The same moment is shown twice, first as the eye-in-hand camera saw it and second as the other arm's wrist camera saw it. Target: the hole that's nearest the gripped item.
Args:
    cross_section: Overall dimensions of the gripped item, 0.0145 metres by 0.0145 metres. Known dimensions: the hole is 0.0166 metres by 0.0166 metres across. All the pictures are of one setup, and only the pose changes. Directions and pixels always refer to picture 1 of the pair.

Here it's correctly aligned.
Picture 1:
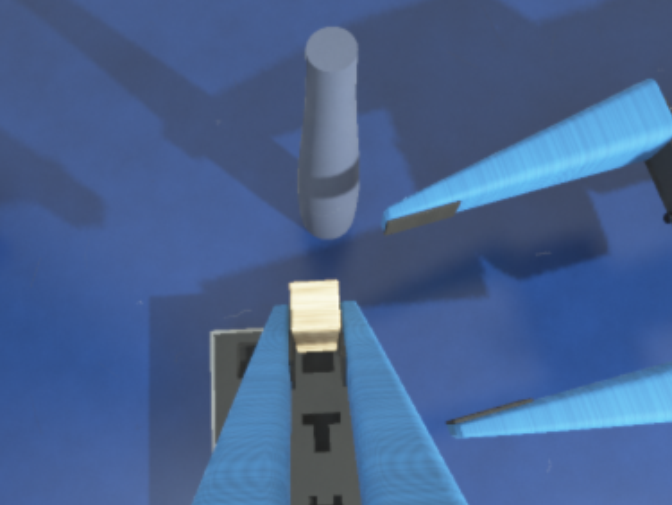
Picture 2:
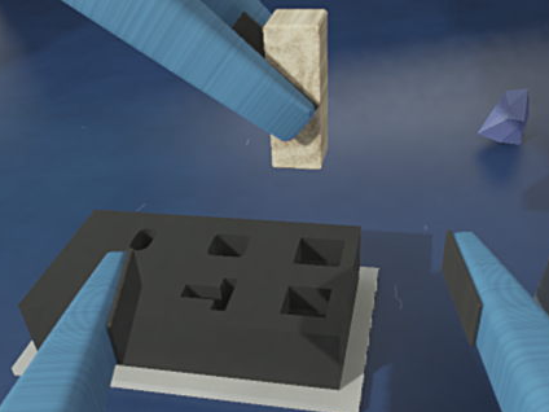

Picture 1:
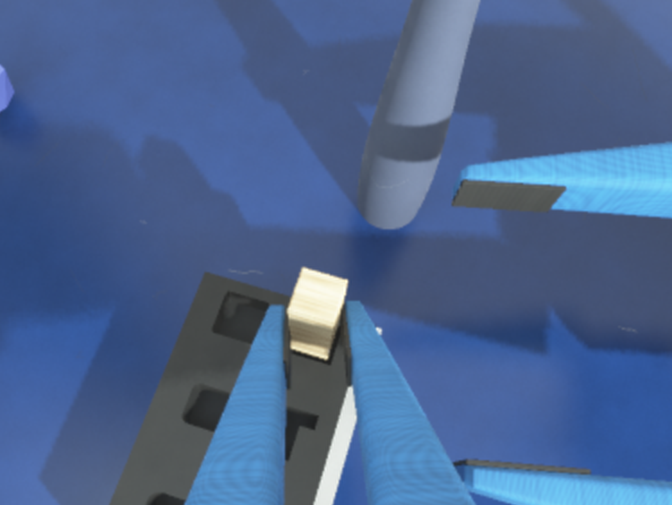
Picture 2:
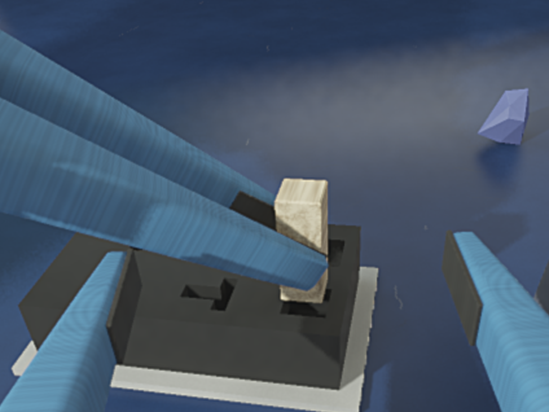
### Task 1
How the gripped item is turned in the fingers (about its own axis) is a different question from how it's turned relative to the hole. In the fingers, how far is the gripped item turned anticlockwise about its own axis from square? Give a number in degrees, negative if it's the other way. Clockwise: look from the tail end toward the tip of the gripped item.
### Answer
-20.0
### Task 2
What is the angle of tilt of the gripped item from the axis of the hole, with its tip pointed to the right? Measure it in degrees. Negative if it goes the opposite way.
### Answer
-0.4
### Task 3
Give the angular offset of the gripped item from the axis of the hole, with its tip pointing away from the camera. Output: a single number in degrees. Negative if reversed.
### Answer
-0.2
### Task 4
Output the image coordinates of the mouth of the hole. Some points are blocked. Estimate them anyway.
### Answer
(316, 340)
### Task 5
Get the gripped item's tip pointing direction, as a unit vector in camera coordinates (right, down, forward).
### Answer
[-0.01, 0.29, 0.96]
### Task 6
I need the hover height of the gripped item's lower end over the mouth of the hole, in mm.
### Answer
4.6
